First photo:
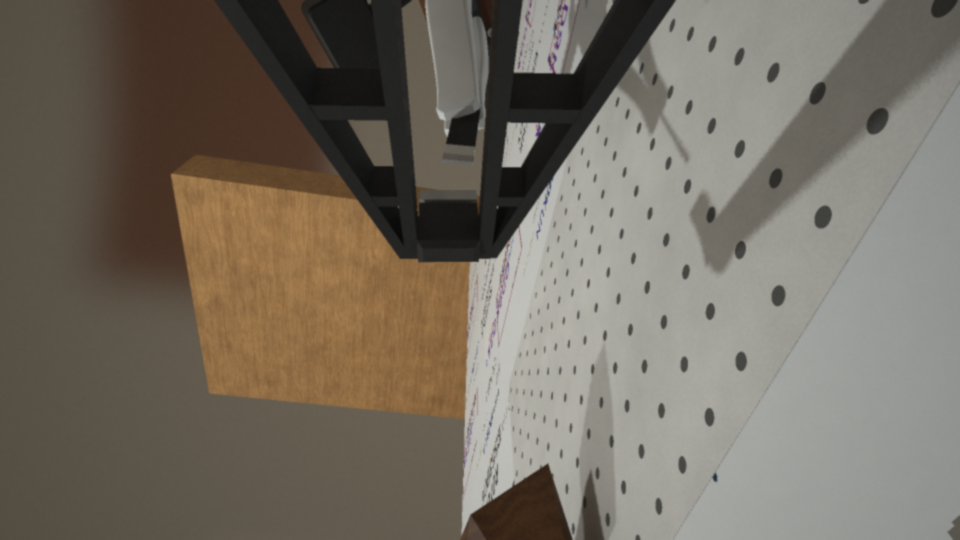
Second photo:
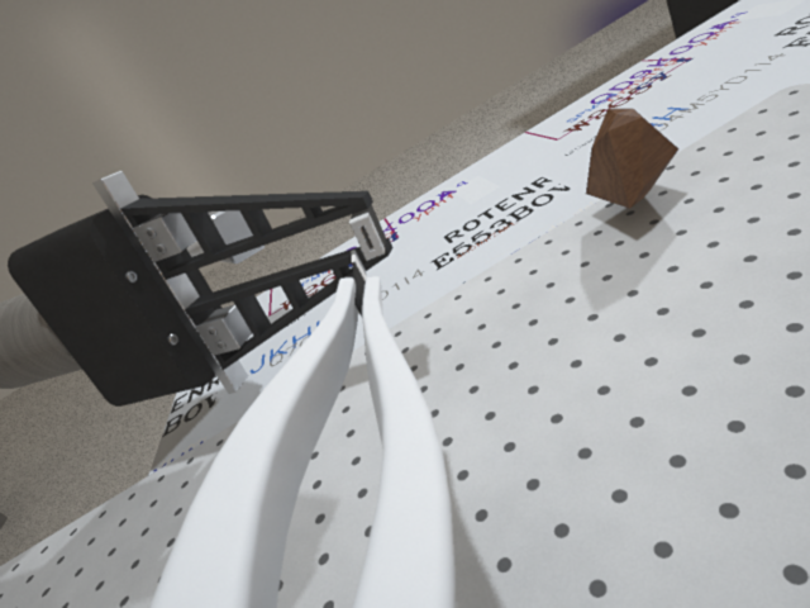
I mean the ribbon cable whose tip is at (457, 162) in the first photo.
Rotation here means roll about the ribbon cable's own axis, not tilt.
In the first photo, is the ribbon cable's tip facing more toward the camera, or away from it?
Toward
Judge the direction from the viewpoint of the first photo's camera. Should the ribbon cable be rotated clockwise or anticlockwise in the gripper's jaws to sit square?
Anticlockwise
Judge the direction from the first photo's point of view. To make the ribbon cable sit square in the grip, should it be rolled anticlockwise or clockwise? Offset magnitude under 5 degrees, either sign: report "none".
Anticlockwise
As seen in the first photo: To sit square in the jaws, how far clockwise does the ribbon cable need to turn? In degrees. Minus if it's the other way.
-21
